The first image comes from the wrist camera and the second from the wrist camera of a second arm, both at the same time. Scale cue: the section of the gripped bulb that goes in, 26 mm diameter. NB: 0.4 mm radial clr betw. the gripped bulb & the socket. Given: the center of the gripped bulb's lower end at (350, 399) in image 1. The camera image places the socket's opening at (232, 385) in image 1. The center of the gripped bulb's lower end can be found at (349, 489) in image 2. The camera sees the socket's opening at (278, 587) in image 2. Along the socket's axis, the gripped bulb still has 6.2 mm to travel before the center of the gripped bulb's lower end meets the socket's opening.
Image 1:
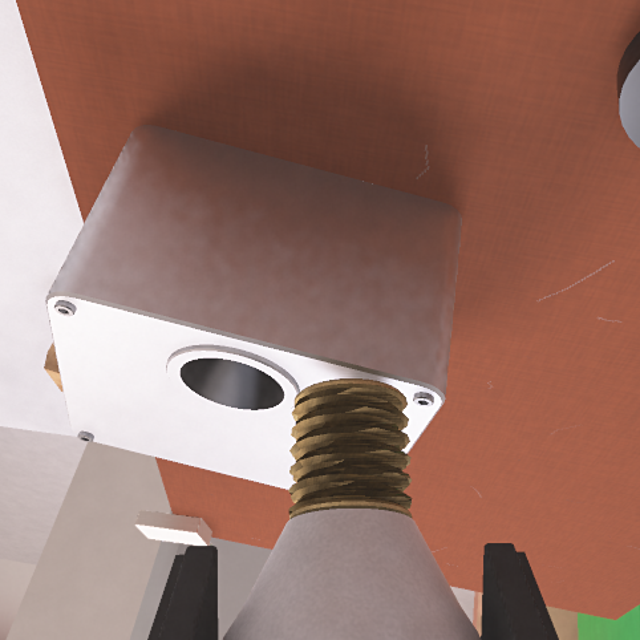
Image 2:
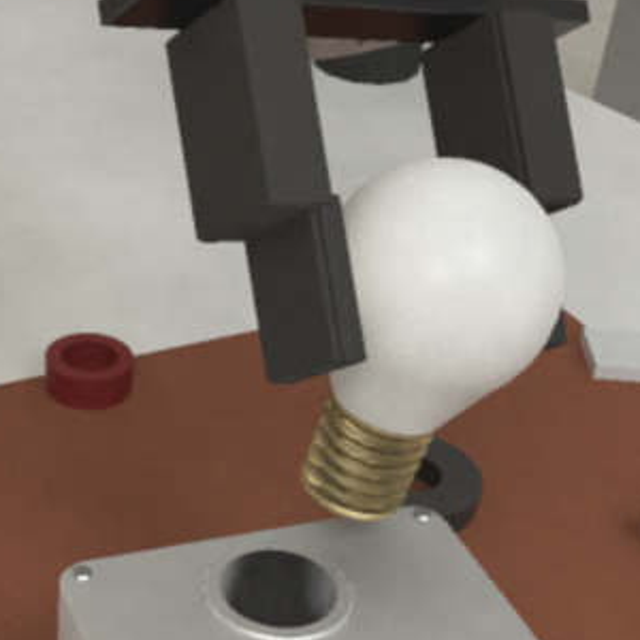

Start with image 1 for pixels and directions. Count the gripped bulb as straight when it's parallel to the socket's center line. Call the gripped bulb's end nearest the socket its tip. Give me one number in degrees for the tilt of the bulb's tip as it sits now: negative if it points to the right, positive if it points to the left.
+11°

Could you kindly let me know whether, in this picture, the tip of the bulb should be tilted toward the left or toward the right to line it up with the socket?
The tip should be tilted toward the right.

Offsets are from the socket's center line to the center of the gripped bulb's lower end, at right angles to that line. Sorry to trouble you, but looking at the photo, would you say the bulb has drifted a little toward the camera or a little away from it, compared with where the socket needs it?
toward

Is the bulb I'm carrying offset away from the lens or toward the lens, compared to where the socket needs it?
It's offset toward the lens.

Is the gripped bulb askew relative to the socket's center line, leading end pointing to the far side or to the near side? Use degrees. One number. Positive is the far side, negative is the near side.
-3

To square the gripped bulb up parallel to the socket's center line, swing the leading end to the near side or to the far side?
far side
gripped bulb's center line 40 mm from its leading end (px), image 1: (351, 604)
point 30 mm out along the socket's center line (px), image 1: (194, 509)
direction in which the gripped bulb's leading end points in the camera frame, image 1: [-0.01, -0.78, 0.62]
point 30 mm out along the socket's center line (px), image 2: (294, 482)
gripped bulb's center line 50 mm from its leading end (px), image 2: (424, 312)
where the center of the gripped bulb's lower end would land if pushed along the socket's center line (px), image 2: (345, 510)
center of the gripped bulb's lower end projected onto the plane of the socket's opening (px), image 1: (354, 373)
